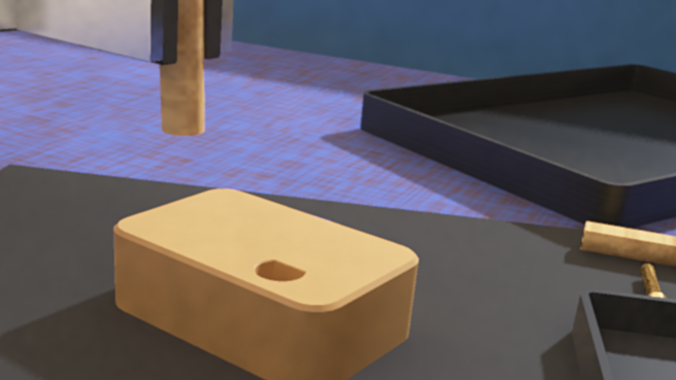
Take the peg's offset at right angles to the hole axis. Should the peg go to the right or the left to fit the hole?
It should go to the right.
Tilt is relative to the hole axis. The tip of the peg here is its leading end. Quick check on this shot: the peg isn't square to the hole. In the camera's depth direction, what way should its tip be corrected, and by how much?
Toward the camera, 2°
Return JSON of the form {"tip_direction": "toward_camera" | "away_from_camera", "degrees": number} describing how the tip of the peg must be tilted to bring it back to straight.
{"tip_direction": "toward_camera", "degrees": 2}
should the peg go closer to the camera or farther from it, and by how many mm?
closer to the camera, 23 mm
